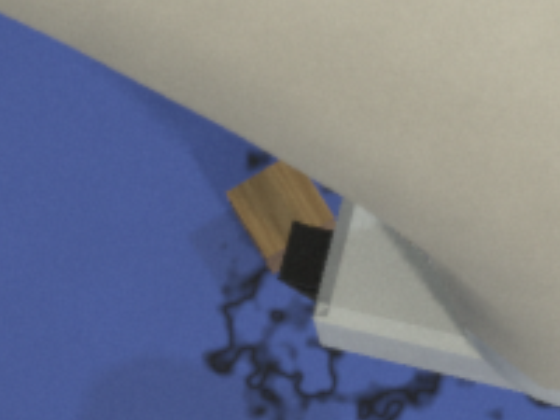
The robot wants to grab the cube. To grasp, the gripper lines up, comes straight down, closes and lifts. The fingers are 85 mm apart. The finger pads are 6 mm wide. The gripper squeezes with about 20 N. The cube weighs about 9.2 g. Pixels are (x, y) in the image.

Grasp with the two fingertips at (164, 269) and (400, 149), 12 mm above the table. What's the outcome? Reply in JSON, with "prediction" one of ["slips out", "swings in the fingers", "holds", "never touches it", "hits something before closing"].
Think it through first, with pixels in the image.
Way in: clear.
The fingers overlap it by 13 mm from their tips.
Width at the pads: 24 mm
Once gripped, the pads press on it head-on.
Weight: about 9.2 g
Center of mass: (282, 214), 2 mm horizontally from the middle of where it's gripped
The pads can hold that.
Answer: {"prediction": "holds"}
